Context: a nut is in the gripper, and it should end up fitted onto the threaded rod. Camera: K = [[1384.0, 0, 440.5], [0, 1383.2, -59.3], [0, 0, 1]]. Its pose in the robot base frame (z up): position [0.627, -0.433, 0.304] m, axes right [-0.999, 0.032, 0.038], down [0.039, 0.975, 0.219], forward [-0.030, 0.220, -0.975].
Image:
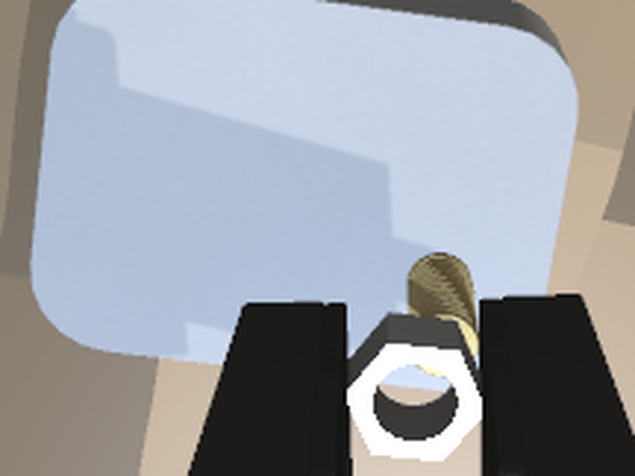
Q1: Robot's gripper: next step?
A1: Shift the nut 3.4 mm to the right and 1.7 mm toward the viewer. Then guide it straight on.
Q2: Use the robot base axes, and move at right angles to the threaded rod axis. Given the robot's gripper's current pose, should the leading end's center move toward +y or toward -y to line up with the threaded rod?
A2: -y
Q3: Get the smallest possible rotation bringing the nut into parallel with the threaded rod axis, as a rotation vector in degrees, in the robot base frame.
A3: [1, 0, 0]
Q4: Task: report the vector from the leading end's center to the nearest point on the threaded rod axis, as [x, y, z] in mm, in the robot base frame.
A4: [-3.3, -1.8, 0.0]
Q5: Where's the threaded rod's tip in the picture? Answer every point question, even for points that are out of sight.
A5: (444, 345)
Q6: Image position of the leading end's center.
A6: (414, 368)
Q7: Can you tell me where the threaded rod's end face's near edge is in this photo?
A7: (442, 313)
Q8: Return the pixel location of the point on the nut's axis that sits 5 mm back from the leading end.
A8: (415, 393)
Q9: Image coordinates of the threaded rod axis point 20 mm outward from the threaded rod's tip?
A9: (452, 452)
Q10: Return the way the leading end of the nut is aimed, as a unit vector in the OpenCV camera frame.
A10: [-0.03, -0.23, 0.97]
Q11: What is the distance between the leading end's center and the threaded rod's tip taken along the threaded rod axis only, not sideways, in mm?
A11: 1.3 mm
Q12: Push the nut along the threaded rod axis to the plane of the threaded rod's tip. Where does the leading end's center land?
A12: (414, 362)
